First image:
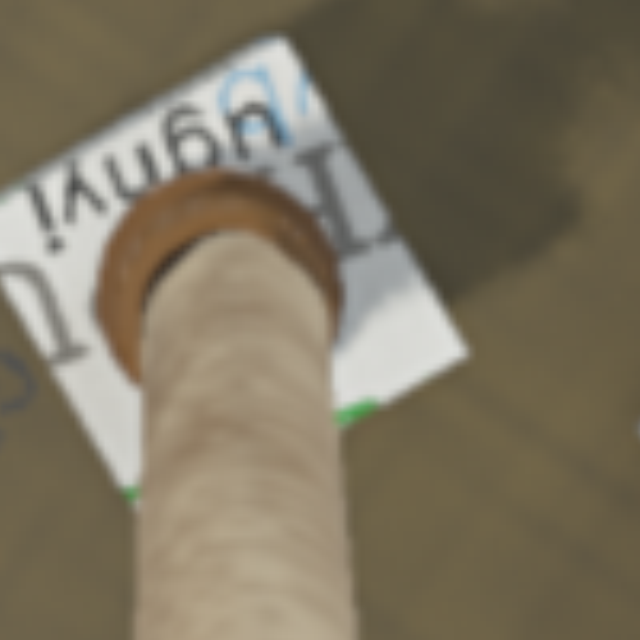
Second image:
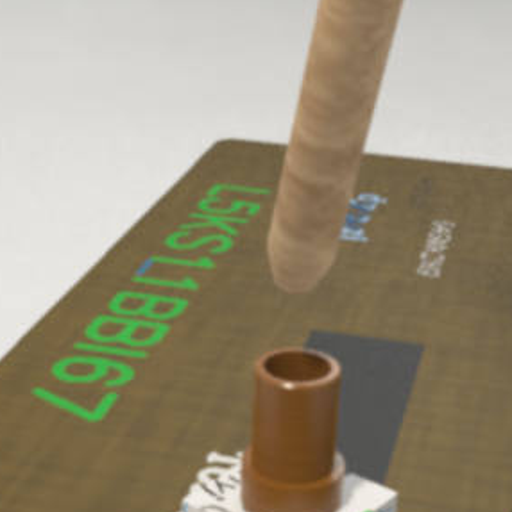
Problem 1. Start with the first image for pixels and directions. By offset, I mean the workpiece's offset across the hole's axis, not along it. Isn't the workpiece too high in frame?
Yes
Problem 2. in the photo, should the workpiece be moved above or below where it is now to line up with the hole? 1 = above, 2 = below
2
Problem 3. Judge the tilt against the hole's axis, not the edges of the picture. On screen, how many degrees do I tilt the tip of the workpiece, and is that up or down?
21°, down
